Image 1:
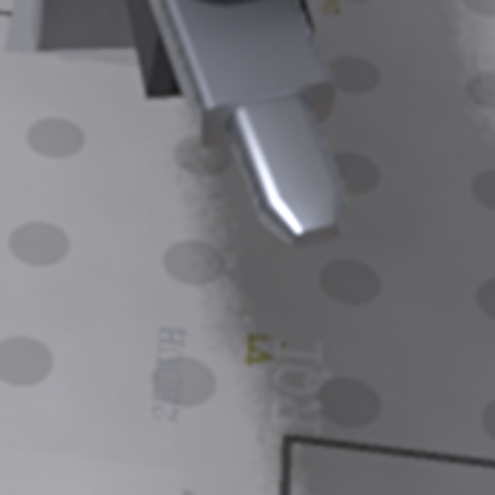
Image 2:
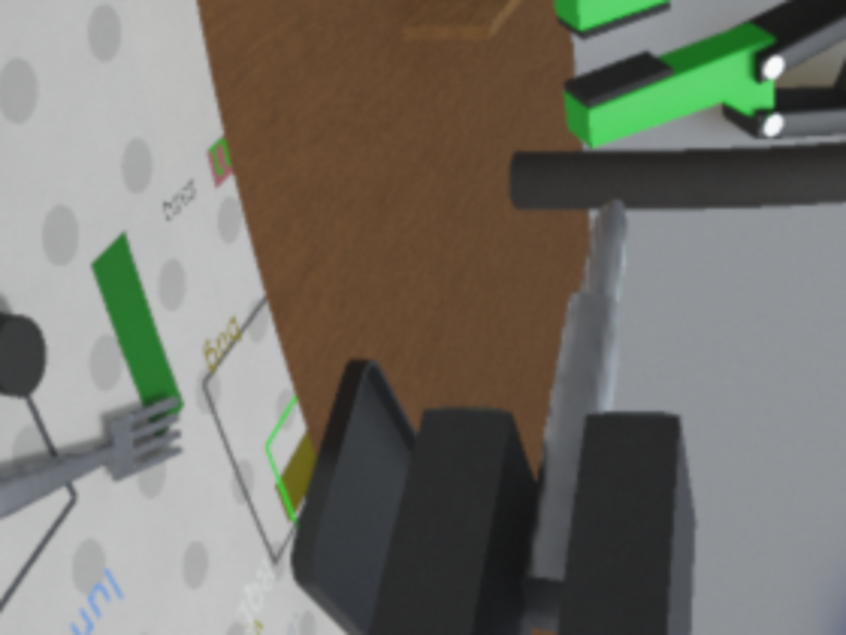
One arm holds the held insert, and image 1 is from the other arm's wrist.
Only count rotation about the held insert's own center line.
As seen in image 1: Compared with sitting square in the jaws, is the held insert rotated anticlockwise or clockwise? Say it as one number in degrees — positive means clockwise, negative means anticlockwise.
-8
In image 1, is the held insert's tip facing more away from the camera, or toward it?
toward
